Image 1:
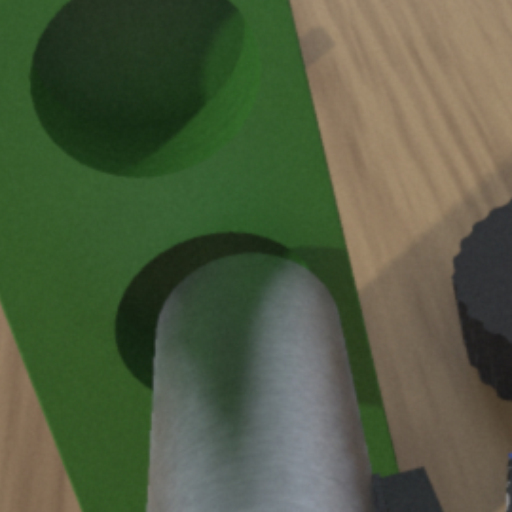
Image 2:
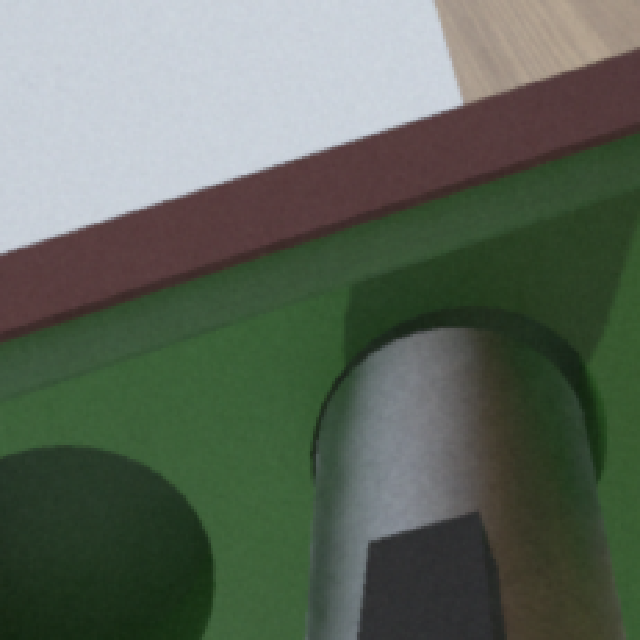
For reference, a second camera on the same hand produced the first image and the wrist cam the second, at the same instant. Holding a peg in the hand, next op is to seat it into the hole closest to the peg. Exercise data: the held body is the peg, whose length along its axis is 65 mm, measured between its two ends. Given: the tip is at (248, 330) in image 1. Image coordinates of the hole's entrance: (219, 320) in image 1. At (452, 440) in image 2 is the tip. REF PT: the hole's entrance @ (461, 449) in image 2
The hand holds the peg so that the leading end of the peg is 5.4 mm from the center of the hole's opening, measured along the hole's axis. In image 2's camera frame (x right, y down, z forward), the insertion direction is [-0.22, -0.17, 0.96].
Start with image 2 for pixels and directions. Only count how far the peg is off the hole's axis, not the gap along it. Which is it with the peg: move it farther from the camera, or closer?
Move it farther from the camera, 4 mm.
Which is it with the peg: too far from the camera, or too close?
Too close to the camera, 4 mm.
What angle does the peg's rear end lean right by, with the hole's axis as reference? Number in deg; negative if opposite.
-8
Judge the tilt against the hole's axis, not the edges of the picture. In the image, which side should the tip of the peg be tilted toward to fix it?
Left
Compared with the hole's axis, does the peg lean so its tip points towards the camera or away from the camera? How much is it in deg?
5° towards
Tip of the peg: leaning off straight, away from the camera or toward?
Toward
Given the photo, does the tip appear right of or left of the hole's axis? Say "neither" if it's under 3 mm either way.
neither
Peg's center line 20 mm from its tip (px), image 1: (254, 407)
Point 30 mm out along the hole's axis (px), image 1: (250, 454)
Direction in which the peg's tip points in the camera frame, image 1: [-0.11, -0.29, 0.95]
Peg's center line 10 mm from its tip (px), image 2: (455, 494)
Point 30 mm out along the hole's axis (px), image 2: (508, 588)
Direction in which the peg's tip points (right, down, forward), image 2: [-0.11, -0.29, 0.95]
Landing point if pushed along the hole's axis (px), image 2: (445, 418)
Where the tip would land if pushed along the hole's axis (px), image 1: (243, 308)
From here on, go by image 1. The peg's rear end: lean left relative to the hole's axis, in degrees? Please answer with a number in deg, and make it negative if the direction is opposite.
+6
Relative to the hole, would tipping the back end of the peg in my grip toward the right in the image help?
Yes
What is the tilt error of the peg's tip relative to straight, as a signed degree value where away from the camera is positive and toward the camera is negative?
+7°
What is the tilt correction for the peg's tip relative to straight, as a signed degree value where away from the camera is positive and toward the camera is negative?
-7°
